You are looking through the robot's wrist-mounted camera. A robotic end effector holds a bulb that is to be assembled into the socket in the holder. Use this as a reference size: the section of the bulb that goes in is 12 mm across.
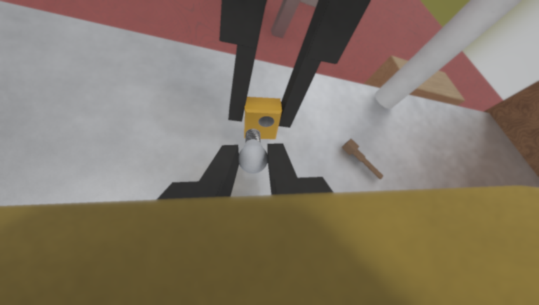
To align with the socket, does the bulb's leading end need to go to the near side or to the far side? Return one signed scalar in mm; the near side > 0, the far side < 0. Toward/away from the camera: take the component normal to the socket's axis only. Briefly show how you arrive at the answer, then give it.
Leading end at (252,133), socket at (266,121)
Gap along the axis ≈ 10.9 mm
Pushed straight in, it lands at (252,123)
Its miss has a component of 1.3 px to the far side
Scale that way ≈ 0.82 px/mm
Offset = 1.3 / 0.82 = 1.6 mm
Final answer: +1.6

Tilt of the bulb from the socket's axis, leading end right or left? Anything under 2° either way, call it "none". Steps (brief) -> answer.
Leading end at (252,133)
30 mm back along its center line: (253,163)
If it were straight, that would be at (253,165)
The difference has a component of 0.3 px right
At about 1.39 px/mm, that's 0.3 / 1.39 = 0.2 mm
Its rear end leans asin(0.2 / 30) = 0° that way
Final answer: none

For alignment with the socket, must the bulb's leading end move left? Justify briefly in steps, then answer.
Leading end at (252,133), socket at (266,121)
Gap along the axis ≈ 10.9 mm
Pushed straight in, it lands at (252,123)
Its miss has a component of 13.6 px left
Scale that way ≈ 1.22 px/mm
Offset = 13.6 / 1.22 = 11.1 mm
Final answer: no

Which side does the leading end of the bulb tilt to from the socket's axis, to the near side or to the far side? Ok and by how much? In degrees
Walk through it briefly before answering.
If it were straight, the bulb would be seen about 51° from end-on
It's seen about 46° from end-on
Its rear end leans 51 - 46 = 5° to the near side, so its leading end points to the far side
Final answer: far side, 5°
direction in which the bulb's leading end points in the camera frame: [-0.06, -0.77, 0.64]
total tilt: 5°
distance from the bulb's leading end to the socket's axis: 11.3 mm
